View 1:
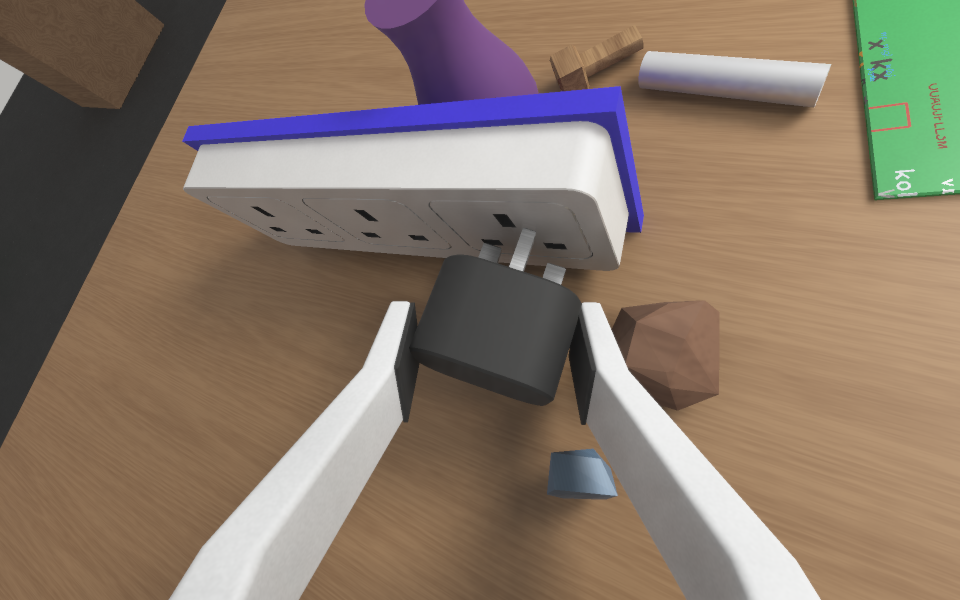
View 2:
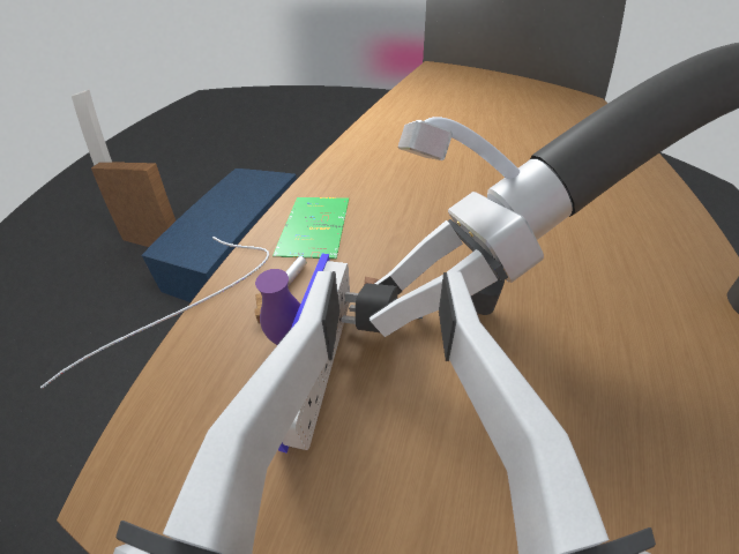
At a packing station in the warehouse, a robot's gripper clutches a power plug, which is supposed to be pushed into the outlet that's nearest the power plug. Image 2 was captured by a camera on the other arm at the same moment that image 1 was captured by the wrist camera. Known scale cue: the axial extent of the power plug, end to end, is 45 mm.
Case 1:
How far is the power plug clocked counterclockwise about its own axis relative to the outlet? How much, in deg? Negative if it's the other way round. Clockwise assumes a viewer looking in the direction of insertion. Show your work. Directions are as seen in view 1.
Across its leading end, its midline runs from (484, 231) to (570, 258)
Matched to the outlet, that would run from (487, 239) to (570, 250)
So it's rolled about 22° clockwise
So: -22
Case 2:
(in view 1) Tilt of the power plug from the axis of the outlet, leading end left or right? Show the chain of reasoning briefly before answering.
Leading end at (526, 245)
30 mm back along its center line: (495, 333)
If it were straight, that would be at (506, 337)
The difference has a component of 10.9 px left
At about 3.37 px/mm, that's 10.9 / 3.37 = 3.2 mm
Its tail end leans asin(3.2 / 30) = 6° that way, so its leading end points right
So: right
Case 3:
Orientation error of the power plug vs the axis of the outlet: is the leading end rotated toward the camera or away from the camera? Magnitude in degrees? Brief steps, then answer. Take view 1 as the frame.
If it were straight, the power plug would be seen about 69° from end-on
It's seen about 65° from end-on
Its tail end leans 69 - 65 = 4° toward the camera, so its leading end points away from the camera
So: away, 4 degrees
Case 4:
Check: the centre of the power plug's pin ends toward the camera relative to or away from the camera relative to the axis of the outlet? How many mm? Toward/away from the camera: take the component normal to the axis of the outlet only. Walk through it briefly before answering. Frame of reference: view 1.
View 1: leading end at (526, 245), outlet at (513, 231)
View 2: leading end at (345, 304), outlet at (342, 302)
Let g be the gap along the axis, d the offset away from view 1's camera, and s the offset to the right in view 1
s ≈ 5.0 mm
In view 1 it looks 3.1 mm out along the axis: 0.93 g + 0.37 d - 0.01 s = 3.1
In view 2 it looks 0.6 mm across the axis (down is positive): 0.9 d - 0.44 s = 0.6
Solving: g = 2.1 mm, d = 3.1 mm
So: away, 3.1 mm
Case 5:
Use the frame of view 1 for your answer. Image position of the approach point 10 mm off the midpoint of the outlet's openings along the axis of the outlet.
(506, 262)
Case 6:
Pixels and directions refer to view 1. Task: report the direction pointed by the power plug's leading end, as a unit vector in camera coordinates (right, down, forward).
[0.33, -0.91, 0.27]
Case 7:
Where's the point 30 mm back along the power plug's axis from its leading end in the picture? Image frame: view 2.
(377, 307)
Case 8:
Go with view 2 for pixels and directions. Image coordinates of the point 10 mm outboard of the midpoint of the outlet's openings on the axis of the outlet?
(353, 304)
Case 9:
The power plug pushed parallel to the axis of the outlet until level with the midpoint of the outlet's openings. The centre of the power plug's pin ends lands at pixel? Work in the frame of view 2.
(343, 303)
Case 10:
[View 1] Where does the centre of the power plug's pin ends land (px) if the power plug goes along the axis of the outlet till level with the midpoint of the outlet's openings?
(528, 238)
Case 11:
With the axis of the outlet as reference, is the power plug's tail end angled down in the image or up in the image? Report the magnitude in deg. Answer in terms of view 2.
up, 1 degree
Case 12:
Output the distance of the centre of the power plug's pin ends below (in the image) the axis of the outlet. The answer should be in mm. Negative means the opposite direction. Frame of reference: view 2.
0.6
